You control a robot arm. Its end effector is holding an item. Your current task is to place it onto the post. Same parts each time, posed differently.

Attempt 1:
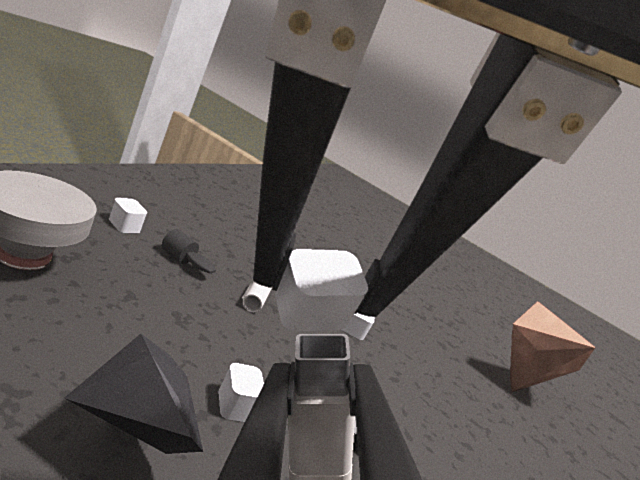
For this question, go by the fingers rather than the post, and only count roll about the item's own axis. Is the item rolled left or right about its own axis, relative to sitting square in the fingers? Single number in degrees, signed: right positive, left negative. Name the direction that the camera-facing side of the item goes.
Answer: 21
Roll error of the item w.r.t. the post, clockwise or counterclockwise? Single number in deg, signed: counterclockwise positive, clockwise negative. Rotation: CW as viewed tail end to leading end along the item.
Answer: 17
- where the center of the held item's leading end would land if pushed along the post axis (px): (311, 345)
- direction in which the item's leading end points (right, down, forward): [-0.31, 0.70, 0.65]

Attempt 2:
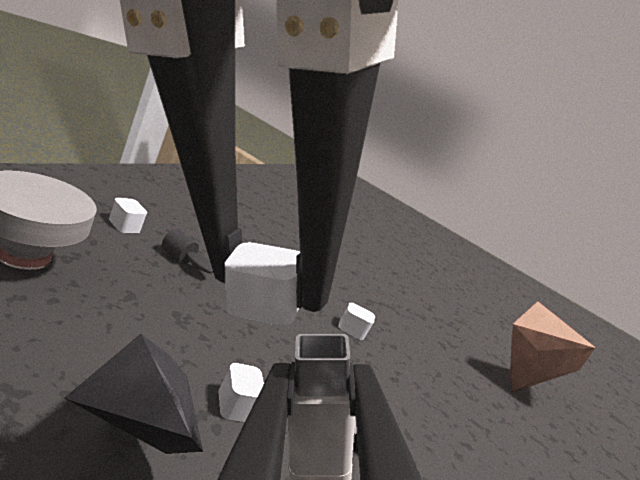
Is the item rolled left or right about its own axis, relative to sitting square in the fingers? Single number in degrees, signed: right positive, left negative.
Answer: 15
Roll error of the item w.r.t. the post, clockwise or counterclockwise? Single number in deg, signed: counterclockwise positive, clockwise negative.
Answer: -13
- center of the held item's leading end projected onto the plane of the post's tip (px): (266, 336)
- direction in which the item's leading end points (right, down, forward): [-0.08, 0.87, 0.49]
